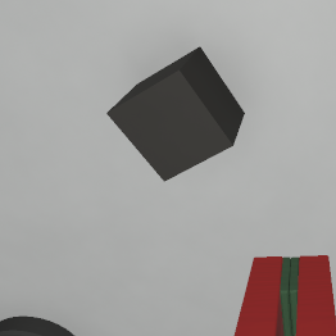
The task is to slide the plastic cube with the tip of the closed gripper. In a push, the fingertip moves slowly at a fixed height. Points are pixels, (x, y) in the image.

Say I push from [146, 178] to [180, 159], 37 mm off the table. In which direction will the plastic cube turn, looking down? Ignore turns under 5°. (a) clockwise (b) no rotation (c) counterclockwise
c
